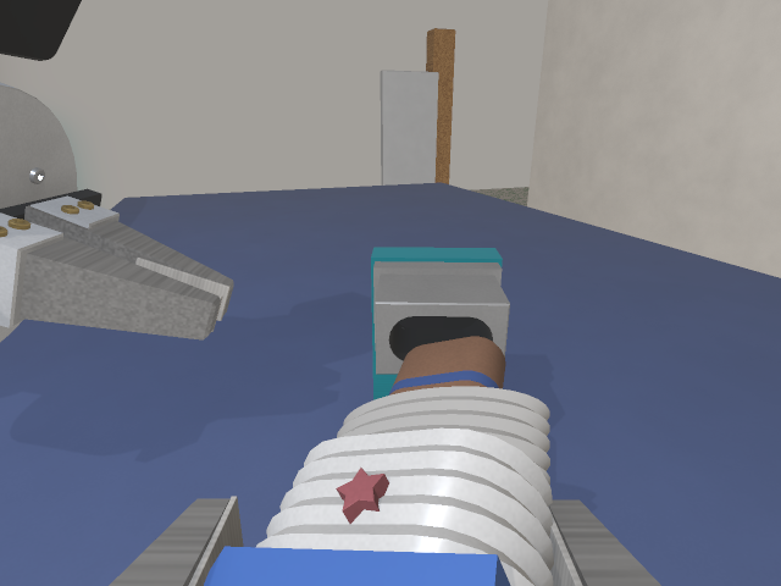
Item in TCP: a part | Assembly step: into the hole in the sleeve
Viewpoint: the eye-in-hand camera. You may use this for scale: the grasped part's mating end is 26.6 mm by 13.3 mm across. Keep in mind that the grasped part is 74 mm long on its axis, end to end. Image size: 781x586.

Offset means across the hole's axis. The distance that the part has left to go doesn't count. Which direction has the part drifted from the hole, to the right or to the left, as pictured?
It has drifted to the right.

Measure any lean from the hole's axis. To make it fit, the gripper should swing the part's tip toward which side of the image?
Left

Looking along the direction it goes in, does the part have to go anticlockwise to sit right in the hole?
No

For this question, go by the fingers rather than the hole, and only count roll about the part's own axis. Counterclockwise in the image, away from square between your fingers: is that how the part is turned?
Yes

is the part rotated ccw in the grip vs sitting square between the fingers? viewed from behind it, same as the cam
yes

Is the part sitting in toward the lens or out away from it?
out

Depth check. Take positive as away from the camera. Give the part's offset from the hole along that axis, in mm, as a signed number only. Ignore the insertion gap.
+4.3

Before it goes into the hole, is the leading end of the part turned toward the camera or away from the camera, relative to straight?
toward

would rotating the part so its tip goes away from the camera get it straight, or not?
yes
